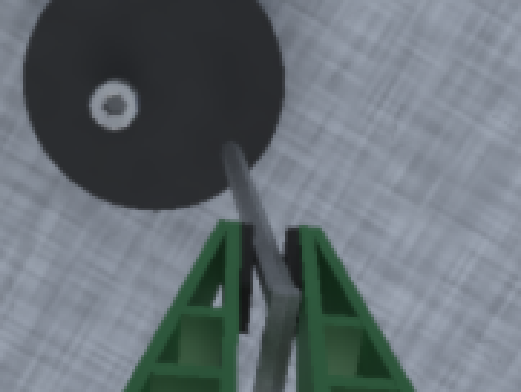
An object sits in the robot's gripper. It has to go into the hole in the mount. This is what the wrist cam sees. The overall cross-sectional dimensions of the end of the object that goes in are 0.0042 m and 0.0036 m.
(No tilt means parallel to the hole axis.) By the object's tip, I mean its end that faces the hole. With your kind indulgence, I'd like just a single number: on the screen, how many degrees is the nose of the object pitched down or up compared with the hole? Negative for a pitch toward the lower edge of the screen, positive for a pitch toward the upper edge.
+2°
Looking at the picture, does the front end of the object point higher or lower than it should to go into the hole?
higher
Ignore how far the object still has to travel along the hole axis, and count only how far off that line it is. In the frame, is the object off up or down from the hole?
down
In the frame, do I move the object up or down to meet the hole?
up
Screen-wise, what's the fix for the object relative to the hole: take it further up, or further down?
Take it further up on the screen.
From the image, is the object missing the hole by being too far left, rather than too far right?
No
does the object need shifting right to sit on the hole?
no
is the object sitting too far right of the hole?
yes
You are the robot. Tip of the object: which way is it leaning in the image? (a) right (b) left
b
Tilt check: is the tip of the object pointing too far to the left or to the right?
left
